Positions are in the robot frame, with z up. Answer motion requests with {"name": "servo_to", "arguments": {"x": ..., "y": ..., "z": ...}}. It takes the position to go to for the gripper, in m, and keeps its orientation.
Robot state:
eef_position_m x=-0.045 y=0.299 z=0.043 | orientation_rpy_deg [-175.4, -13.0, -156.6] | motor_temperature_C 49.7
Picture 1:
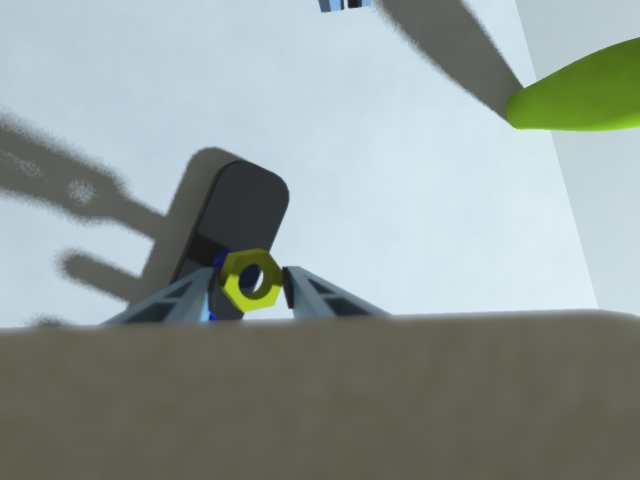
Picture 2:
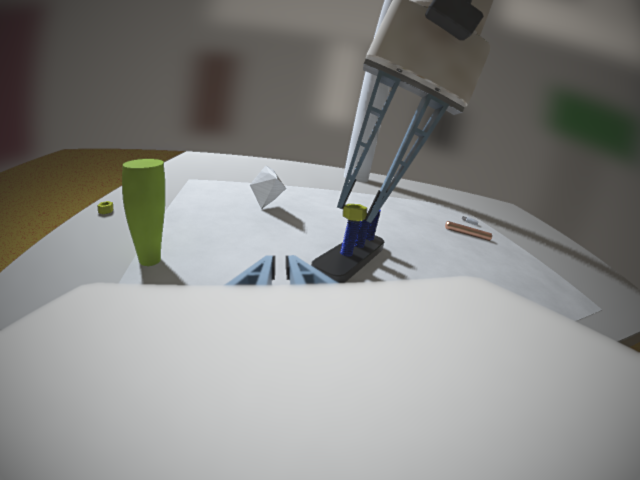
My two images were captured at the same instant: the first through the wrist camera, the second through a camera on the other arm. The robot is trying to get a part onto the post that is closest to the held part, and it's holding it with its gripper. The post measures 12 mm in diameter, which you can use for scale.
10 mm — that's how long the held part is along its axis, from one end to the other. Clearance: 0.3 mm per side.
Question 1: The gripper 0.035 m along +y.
{"name": "servo_to", "arguments": {"x": -0.045, "y": 0.334, "z": 0.043}}
